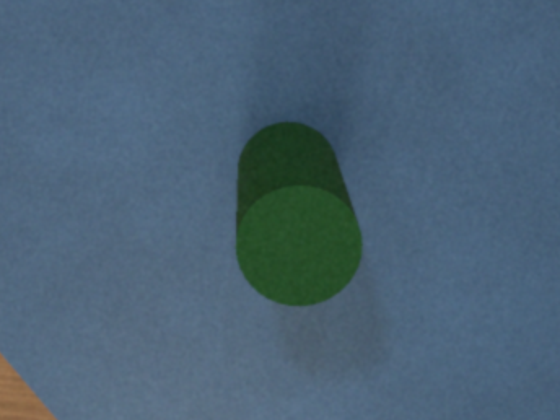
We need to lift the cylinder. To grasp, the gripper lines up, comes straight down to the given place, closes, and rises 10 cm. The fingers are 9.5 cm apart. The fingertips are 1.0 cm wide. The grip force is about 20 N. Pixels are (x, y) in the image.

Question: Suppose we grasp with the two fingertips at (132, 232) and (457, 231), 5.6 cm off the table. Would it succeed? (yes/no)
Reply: yes
